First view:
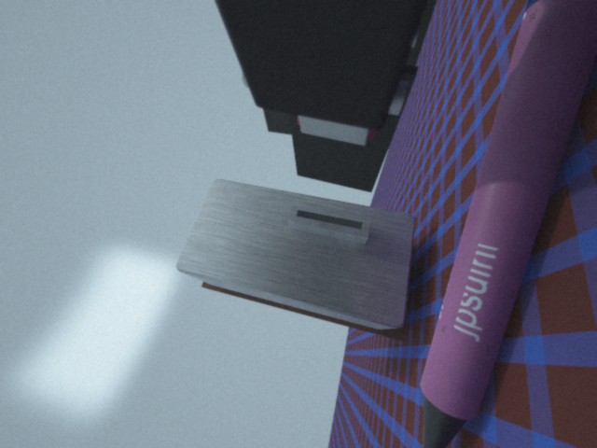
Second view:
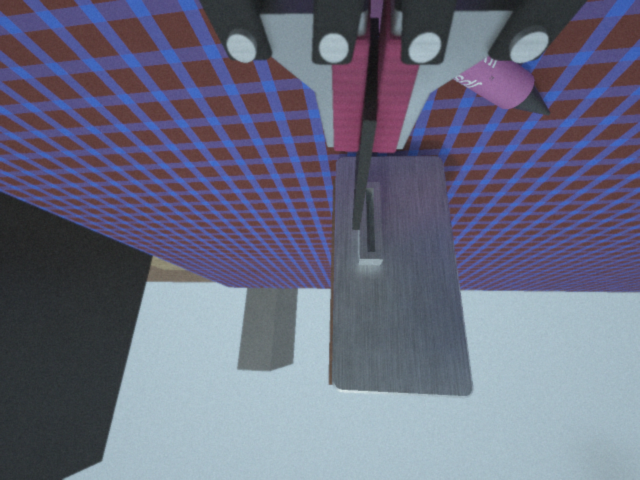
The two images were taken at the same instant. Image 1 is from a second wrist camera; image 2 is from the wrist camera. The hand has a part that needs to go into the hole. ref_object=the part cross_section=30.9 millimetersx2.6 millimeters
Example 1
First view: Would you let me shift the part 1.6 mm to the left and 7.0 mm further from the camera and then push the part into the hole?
Not yet. That move goes the wrong way. Roll the part 2.9 degrees anticlockwise, as seen from its back end. Shift the part 1.6 mm to the left and 7.0 mm nearer to the camera. Then push it straight in.
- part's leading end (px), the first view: (334, 181)
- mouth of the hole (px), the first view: (329, 219)
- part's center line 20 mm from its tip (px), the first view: (337, 150)
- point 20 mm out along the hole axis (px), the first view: (329, 199)
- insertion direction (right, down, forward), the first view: [0.10, 0.38, 0.92]
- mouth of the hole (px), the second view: (370, 218)
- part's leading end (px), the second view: (357, 192)
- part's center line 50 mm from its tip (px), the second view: (371, 71)
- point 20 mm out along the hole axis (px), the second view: (375, 197)
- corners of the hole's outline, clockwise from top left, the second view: (365, 187), (373, 187), (375, 251), (367, 251)
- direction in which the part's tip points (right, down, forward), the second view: [0.07, 0.37, 0.93]
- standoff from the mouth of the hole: 22.5 mm
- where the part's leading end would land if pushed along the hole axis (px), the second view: (354, 217)
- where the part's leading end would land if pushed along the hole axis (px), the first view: (332, 206)
